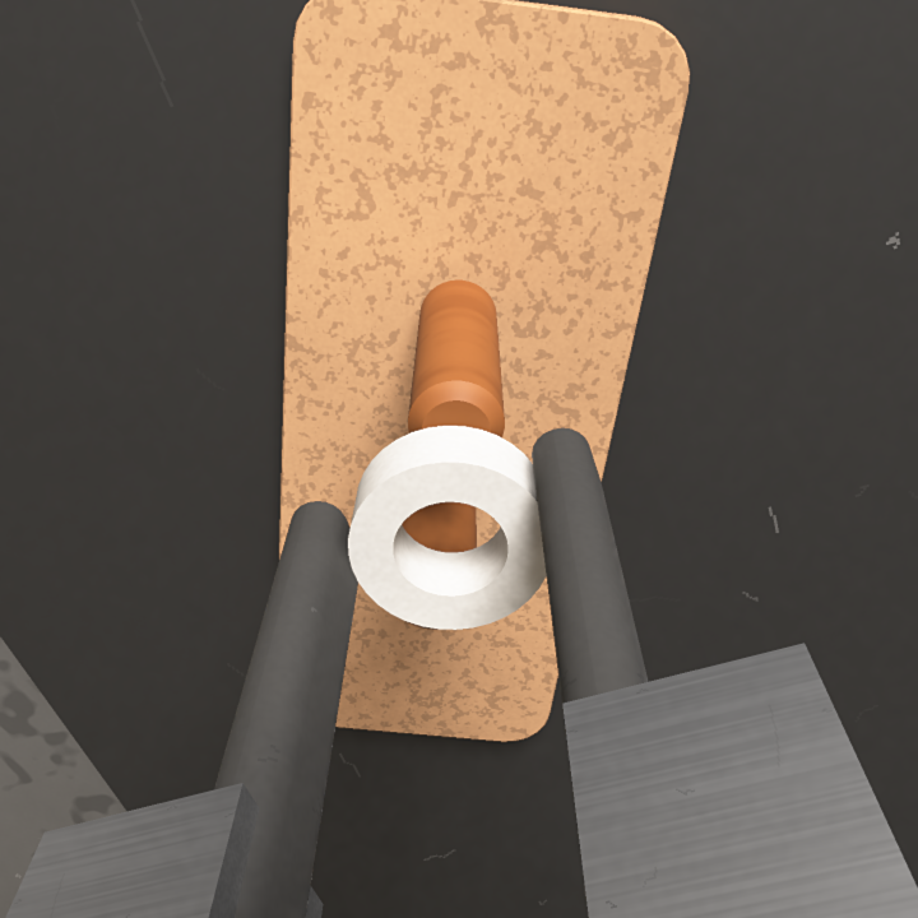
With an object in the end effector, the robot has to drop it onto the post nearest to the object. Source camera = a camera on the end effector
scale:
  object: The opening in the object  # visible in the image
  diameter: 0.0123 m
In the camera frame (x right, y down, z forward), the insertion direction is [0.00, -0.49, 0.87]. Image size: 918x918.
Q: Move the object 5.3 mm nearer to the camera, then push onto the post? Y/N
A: Yes. It's already straight, so go ahead.
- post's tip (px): [456, 431]
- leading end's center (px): [451, 508]
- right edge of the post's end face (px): [490, 432]
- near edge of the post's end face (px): [456, 400]
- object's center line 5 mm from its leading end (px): [450, 533]
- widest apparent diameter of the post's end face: 69 px
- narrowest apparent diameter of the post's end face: 60 px
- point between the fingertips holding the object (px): [444, 503]
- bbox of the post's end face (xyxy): [421, 400, 490, 461]
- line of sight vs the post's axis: 29°
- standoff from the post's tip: 8.8 mm
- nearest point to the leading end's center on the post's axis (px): [455, 469]
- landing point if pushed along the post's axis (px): [452, 469]
